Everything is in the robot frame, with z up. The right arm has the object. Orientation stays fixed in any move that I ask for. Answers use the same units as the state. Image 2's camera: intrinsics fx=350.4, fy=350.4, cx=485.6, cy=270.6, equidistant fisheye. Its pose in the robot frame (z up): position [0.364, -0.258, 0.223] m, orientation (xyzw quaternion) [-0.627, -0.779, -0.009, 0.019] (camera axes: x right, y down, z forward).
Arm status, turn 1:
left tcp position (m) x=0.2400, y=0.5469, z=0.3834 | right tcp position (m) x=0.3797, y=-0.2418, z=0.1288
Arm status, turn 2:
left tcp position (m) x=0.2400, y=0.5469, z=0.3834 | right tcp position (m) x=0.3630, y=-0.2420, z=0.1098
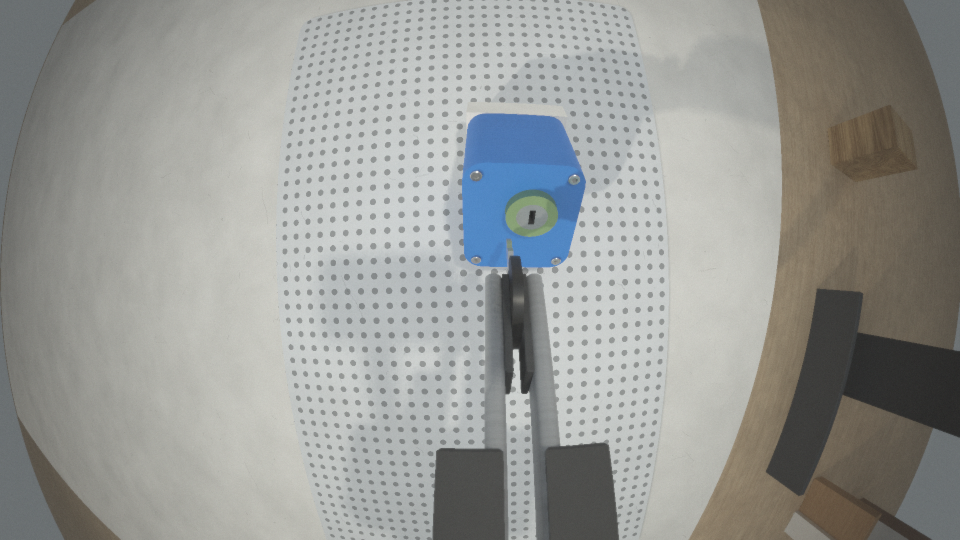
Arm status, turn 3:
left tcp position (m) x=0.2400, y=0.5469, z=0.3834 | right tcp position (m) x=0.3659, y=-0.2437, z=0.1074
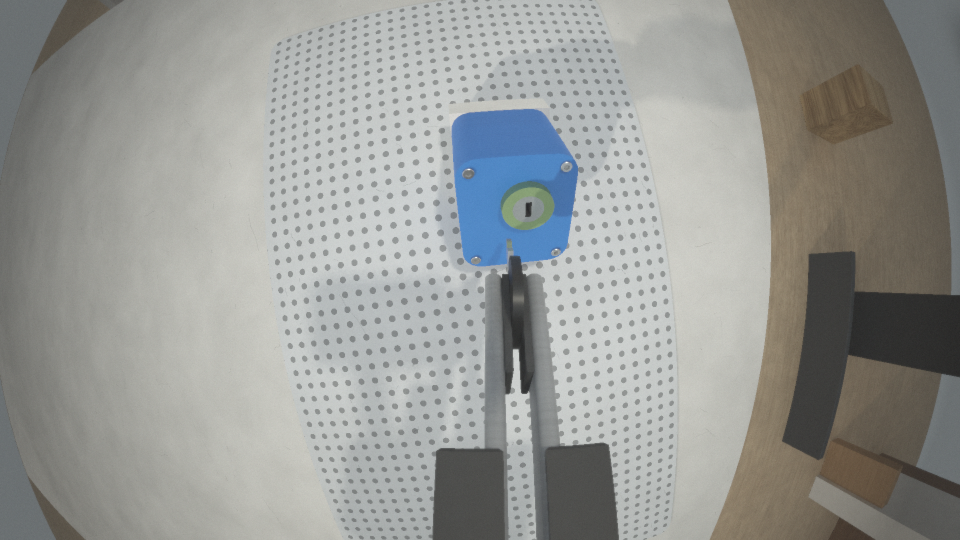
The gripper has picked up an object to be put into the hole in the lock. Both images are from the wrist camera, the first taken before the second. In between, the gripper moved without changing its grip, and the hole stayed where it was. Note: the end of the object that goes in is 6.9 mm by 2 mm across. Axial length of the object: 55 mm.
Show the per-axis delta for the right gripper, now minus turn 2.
x=0.0029, y=-0.0017, z=-0.0024

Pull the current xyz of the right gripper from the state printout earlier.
x=0.3659, y=-0.2437, z=0.1074
